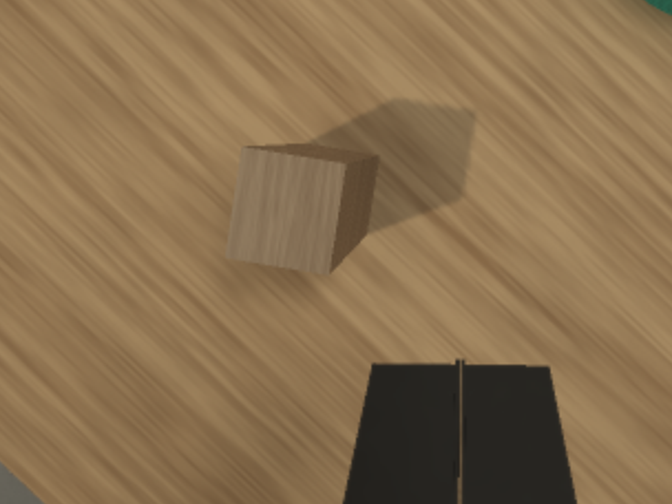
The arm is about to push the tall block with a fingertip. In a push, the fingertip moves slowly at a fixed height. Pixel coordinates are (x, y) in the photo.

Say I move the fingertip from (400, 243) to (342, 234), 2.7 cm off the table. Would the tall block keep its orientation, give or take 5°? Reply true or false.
false
